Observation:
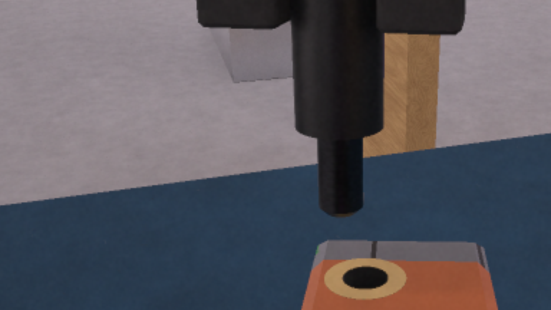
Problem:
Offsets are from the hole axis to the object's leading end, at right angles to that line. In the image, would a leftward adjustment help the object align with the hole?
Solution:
No
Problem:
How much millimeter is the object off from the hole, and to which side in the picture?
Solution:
2.9 mm to the left
